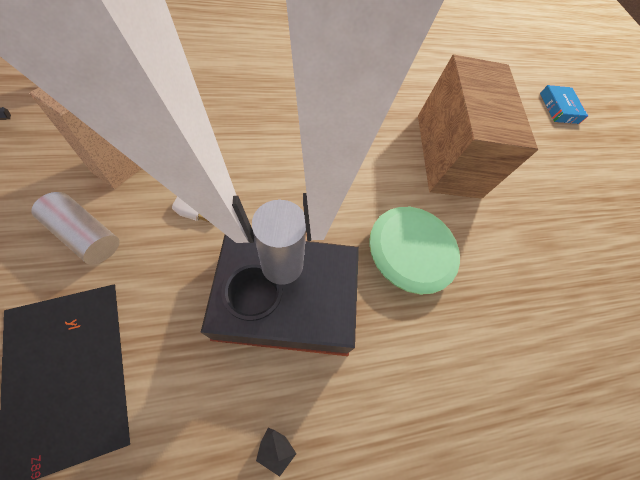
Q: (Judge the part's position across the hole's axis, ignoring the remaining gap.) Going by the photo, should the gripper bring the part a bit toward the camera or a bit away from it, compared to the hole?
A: A bit toward the camera, 4.3 mm.
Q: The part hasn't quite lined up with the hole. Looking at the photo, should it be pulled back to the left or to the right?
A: It should be pulled back to the left.
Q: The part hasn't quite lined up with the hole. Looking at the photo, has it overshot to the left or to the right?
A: It has overshot to the right.
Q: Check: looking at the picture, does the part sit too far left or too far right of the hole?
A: Too far right
